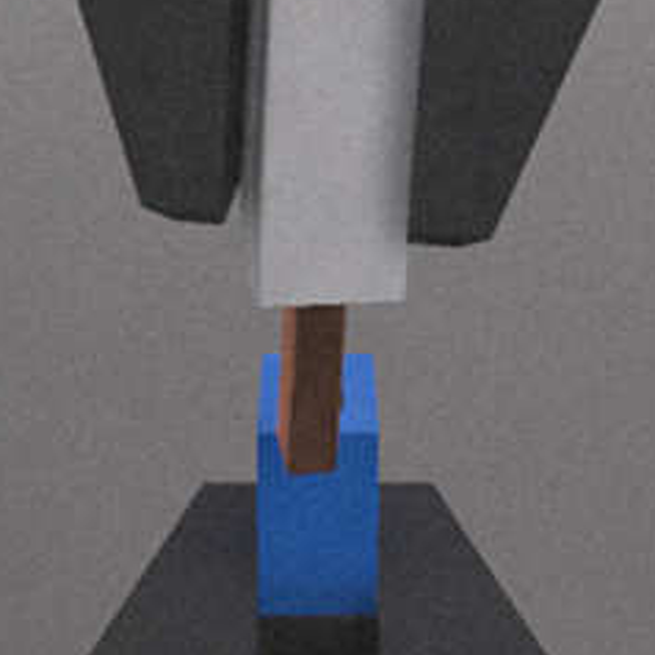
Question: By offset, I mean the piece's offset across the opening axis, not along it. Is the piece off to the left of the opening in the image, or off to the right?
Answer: It's off to the left.
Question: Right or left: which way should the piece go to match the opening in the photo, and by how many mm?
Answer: Right, 0.7 mm
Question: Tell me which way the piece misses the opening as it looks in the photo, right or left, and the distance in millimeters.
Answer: Left, 0.7 millimeters
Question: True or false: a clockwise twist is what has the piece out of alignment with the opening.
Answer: False
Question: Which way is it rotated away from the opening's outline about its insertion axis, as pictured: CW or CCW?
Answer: CCW
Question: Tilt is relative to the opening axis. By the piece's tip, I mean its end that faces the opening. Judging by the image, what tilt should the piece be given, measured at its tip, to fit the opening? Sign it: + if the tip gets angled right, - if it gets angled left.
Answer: 3°
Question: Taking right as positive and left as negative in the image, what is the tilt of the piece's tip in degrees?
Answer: -3°
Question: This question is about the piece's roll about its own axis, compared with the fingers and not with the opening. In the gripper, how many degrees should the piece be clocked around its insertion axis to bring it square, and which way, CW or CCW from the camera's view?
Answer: 16° CW
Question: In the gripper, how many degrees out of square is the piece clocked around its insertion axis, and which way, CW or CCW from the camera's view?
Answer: 16° CCW
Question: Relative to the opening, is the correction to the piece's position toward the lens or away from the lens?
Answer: Away from the lens
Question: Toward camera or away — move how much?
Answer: 8.1 mm away from the camera.
